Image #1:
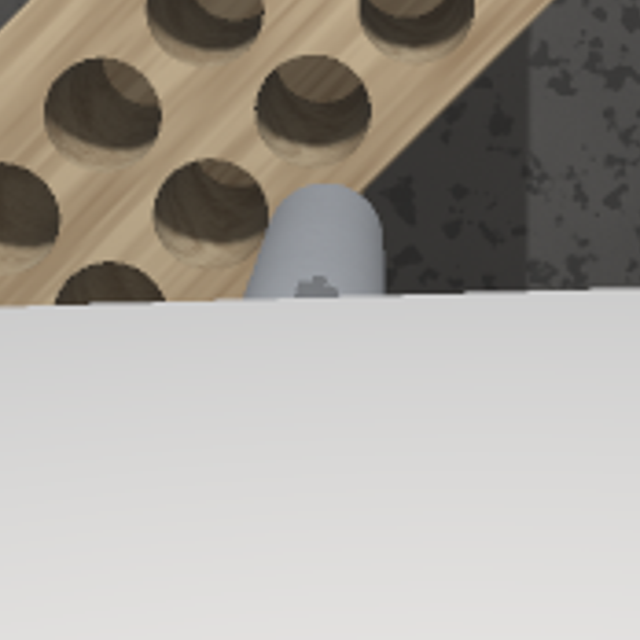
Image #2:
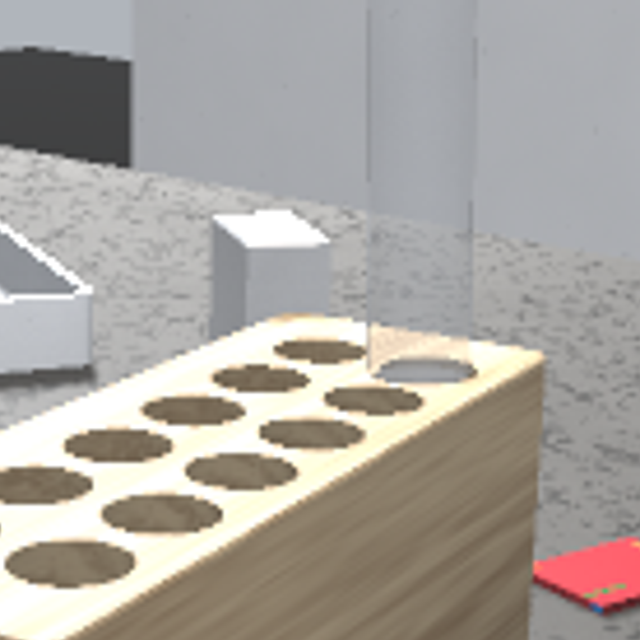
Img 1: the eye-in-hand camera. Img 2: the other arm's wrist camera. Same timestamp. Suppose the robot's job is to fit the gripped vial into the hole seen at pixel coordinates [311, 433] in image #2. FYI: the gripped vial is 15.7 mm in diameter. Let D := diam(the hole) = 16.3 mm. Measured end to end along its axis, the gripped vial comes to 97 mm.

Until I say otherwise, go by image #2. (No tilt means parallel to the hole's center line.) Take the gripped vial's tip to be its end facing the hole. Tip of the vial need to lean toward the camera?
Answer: No
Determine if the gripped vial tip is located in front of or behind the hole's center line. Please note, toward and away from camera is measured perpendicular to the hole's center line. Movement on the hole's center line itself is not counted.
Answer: Behind
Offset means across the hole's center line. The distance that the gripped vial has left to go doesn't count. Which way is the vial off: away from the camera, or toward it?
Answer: away
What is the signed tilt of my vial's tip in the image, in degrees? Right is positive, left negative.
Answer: 1.9°
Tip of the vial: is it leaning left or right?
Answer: Right.
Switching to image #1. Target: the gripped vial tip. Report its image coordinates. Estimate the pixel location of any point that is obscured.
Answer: [325, 239]
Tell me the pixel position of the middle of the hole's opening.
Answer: [211, 215]
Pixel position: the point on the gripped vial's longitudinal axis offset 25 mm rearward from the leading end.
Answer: [317, 287]
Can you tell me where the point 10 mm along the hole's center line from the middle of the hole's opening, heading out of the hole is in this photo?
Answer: [202, 237]
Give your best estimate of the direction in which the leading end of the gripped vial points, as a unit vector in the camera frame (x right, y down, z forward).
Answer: [-0.03, -0.04, 1.00]
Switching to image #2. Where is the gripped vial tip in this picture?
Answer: [418, 375]
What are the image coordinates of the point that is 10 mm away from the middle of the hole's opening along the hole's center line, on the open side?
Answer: [313, 368]
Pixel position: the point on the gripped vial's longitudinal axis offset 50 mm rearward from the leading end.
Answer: [422, 36]
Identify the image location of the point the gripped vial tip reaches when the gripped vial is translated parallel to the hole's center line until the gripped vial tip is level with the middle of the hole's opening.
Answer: [416, 429]
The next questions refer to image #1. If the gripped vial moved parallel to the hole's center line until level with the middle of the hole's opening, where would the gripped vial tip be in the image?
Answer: [326, 220]
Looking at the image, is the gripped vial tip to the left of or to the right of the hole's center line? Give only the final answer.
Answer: Right
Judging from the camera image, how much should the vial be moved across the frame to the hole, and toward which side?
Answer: 16 mm toward the left
